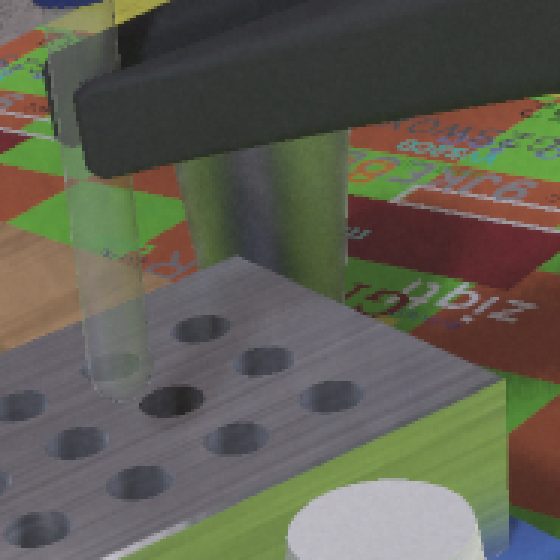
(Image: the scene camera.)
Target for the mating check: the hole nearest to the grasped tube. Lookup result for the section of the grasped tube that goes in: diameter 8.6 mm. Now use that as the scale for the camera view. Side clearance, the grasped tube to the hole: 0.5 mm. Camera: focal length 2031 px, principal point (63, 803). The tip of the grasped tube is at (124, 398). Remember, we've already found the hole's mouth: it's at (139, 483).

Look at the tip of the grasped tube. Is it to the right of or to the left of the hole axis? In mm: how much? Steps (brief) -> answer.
Tip at (124, 398), hole at (139, 483)
Gap along the axis ≈ 12.5 mm
Pushed straight in, it lands at (136, 478)
Its miss has a component of 2.6 px to the left
Scale that way ≈ 7.17 px/mm
Offset = 2.6 / 7.17 = 0.4 mm
So: 0.4 mm left
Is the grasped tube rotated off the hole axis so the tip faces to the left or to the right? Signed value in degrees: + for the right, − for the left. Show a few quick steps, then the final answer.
Tip at (124, 398)
50 mm back along its center line: (79, 21)
If it were straight, that would be at (67, 27)
The difference has a component of 12.7 px to the right
At about 8.23 px/mm, that's 12.7 / 8.23 = 1.5 mm
Its rear end leans asin(1.5 / 50) = 2° that way, so its tip points to the left
So: -2
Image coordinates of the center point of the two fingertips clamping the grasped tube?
(66, 120)
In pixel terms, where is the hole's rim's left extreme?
(105, 488)
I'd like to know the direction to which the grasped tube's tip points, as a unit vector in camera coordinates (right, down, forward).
[0.13, 0.81, 0.58]
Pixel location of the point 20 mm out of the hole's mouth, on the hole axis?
(119, 352)
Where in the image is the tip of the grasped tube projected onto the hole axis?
(127, 402)
